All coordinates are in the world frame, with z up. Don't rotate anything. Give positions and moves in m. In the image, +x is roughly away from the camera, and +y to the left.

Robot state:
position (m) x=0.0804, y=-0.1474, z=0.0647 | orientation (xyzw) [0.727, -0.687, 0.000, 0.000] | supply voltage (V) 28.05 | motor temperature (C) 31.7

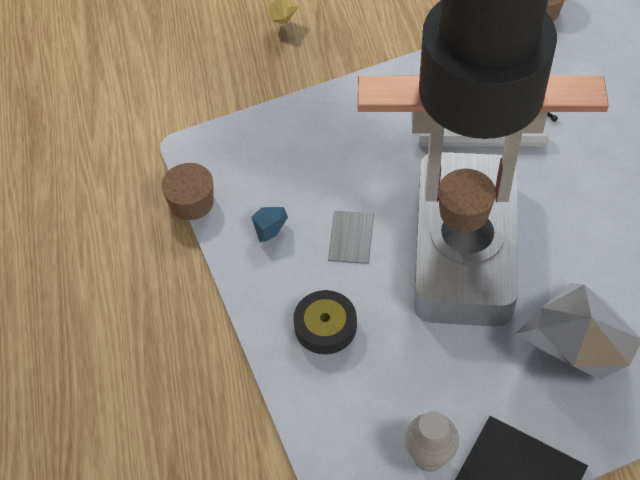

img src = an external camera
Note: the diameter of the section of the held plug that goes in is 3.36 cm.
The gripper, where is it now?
x=0.0804, y=-0.1474, z=0.0647

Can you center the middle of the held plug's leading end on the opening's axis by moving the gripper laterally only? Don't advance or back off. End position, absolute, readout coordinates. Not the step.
x=0.0780, y=-0.1512, z=0.0647

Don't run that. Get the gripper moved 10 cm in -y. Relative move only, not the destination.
x=0.0000, y=-0.1000, z=0.0000
